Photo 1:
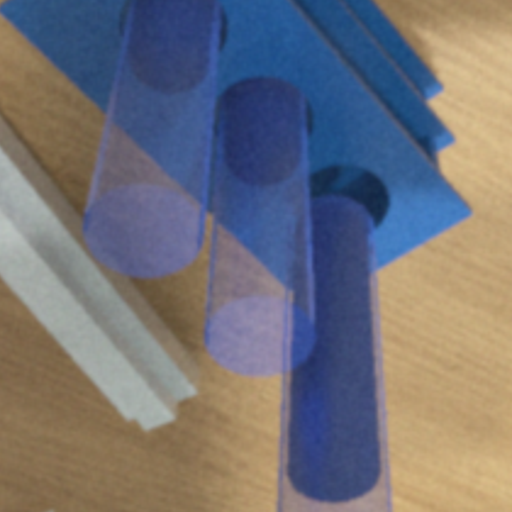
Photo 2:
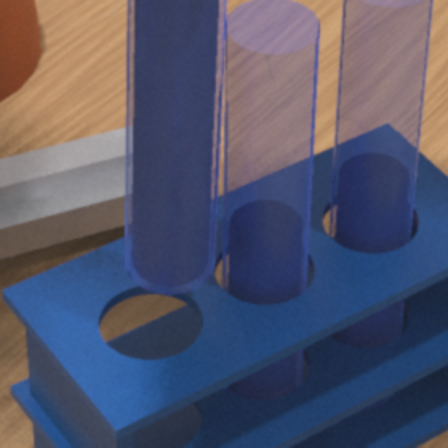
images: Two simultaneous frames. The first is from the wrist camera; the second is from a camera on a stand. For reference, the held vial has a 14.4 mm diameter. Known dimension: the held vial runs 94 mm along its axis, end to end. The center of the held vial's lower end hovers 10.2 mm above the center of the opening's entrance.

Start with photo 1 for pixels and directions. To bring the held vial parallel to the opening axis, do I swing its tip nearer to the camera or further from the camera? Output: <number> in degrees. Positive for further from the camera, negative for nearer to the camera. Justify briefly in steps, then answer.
If it were straight, the held vial would be seen about 39° from end-on
It's seen about 37° from end-on
Its back end leans 39 - 37 = 2° nearer to the camera, so its tip points further from the camera
So: -2

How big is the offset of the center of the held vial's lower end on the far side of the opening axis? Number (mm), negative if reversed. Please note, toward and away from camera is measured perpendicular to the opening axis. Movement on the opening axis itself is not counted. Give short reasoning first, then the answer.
Photo 1: tip at (330, 227), opening at (342, 203)
Photo 2: tip at (169, 267), opening at (150, 321)
Let g be the gap along the axis, d the offset away from photo 1's camera, and s the offset to the right in photo 1
s ≈ -2.2 mm
In photo 1 it looks 3.7 mm out along the axis: 0.61 g + 0.79 d + 0.01 s = 3.7
In photo 2 it looks 3.2 mm across the axis (right is positive): -1.0 d - 0.04 s = 3.2
Solving: g = 10.1 mm, d = -3.1 mm
So: -3.1

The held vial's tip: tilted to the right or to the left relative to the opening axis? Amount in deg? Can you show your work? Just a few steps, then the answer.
Tip at (330, 227)
50 mm back along its center line: (333, 457)
If it were straight, that would be at (346, 462)
The difference has a component of 12.0 px to the left
At about 7.59 px/mm, that's 12.0 / 7.59 = 1.6 mm
Its back end leans asin(1.6 / 50) = 2° that way, so its tip points to the right
So: right, 2 deg
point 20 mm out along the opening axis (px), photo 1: (348, 278)
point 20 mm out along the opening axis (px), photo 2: (149, 232)
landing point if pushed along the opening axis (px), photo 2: (170, 311)
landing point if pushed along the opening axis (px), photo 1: (328, 190)
